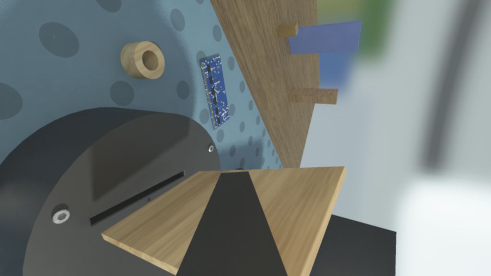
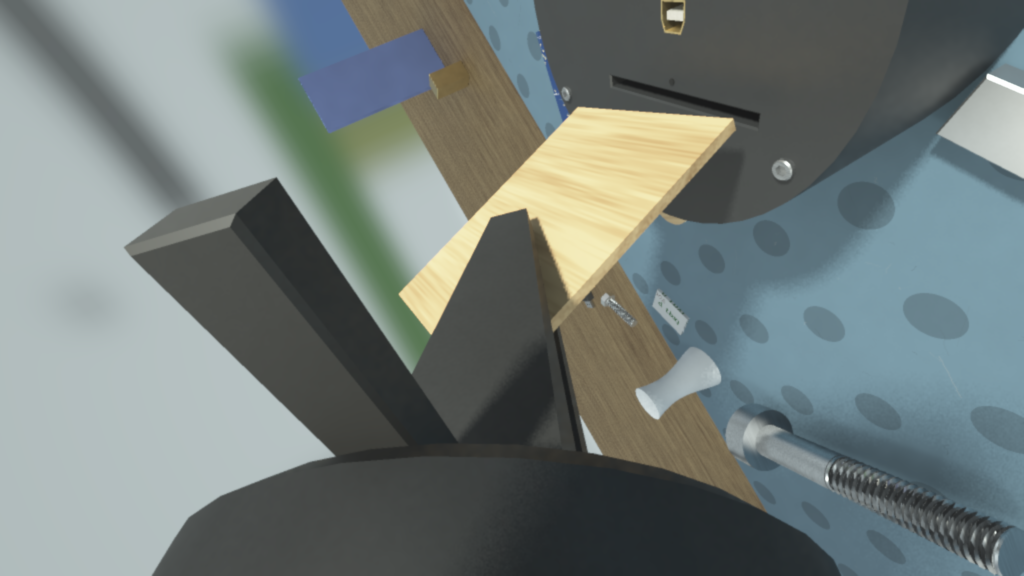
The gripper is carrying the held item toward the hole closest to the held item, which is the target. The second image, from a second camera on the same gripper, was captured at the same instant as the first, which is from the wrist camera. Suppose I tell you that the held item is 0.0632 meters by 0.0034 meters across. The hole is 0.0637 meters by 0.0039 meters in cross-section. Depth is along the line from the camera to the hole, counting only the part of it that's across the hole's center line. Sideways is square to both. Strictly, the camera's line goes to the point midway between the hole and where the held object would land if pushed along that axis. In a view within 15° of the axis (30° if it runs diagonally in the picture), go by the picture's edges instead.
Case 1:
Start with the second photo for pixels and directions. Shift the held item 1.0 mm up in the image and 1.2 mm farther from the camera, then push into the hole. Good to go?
Not yet. Tilt the held item's tail end 19 degrees up in the image, pivoting on its tip. Twist it 6 degrees clockwise, as seen from its tail end. Then make that move, and push it straight in.
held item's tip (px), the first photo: [160, 198]
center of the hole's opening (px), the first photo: [147, 192]
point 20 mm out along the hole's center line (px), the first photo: [171, 200]
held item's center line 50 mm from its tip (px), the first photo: [221, 205]
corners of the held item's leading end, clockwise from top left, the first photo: [100, 233], [198, 171], [200, 175], [103, 239]
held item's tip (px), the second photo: [643, 116]
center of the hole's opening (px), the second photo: [672, 98]
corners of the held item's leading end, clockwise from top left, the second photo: [578, 106], [733, 118], [736, 128], [582, 114]
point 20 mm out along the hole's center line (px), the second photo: [622, 123]
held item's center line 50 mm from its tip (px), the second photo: [538, 228]
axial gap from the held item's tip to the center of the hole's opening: 13.0 mm
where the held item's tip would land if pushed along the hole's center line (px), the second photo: [675, 99]
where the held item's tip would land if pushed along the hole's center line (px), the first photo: [145, 193]

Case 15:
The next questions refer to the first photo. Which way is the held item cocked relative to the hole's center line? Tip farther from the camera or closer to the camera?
farther

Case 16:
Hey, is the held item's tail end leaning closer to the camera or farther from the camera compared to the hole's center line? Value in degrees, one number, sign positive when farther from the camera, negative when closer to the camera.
-17
